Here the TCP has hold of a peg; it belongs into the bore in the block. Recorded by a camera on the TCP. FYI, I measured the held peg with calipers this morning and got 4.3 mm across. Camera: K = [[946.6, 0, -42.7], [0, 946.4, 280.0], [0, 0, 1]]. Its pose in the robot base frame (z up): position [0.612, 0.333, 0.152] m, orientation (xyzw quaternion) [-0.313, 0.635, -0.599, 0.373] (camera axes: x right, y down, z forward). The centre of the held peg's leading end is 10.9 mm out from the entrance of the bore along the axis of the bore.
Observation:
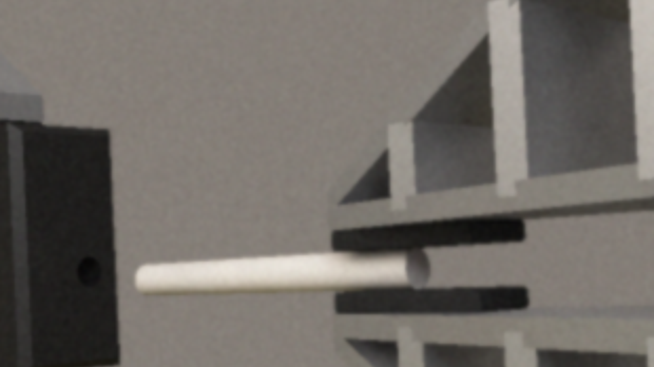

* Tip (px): x=147, y=280
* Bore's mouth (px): x=89, y=272
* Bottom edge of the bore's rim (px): x=90, y=287
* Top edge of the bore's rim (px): x=88, y=256
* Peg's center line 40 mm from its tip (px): x=412, y=268
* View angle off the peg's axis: 43 degrees
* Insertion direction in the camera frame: [-0.53, 0.03, 0.85]
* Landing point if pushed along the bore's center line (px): x=96, y=282
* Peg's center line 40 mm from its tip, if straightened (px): x=416, y=268
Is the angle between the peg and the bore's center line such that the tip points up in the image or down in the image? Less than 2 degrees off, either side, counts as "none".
none
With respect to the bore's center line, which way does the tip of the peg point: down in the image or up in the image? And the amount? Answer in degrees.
0 degrees
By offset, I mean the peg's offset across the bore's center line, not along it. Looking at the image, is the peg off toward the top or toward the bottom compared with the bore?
It's off toward the bottom of the image.
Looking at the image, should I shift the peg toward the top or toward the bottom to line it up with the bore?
Shift it toward the top of the image.
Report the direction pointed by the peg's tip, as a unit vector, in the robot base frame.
[1.00, -0.01, 0.02]
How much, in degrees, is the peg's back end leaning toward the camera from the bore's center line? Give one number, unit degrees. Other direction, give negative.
1
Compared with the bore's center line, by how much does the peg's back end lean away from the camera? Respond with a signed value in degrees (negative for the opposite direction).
-1
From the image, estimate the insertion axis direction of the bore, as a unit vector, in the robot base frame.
[1.00, 0.00, 0.02]
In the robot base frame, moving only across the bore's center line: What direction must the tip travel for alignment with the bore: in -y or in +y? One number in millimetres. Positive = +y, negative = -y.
1.2
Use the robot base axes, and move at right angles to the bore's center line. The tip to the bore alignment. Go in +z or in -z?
+z
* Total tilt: 1 degree
